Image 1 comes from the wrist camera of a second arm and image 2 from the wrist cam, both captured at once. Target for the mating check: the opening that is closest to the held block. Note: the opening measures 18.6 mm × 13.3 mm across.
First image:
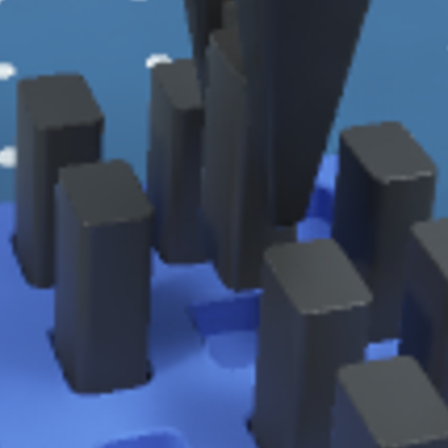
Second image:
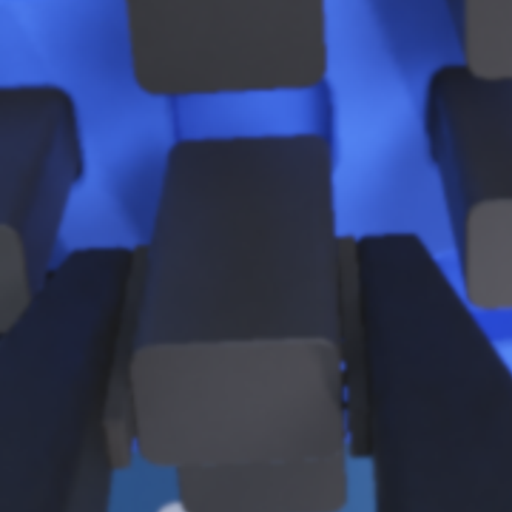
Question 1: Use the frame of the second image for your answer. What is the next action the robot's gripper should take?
It's lined up and straight, so slide it straight in.

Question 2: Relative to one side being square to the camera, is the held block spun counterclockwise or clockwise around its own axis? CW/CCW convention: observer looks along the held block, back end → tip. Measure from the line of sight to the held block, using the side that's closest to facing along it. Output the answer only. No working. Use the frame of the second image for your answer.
counterclockwise
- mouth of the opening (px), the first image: (240, 329)
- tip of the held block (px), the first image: (245, 259)
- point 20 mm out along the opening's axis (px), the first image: (247, 228)
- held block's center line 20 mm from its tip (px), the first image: (252, 155)
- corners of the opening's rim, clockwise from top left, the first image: (186, 303), (258, 291), (296, 355), (220, 369)
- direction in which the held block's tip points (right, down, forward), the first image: [-0.07, 0.93, 0.37]
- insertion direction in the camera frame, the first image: [-0.07, 0.92, 0.38]
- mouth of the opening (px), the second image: (253, 130)
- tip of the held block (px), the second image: (251, 186)
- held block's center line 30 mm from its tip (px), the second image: (241, 343)
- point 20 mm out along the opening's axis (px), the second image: (248, 212)
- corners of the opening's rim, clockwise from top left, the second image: (168, 82), (330, 73), (335, 177), (178, 185)
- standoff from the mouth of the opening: 14.2 mm
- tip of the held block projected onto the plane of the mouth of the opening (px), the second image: (254, 130)
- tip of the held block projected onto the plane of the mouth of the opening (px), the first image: (240, 329)
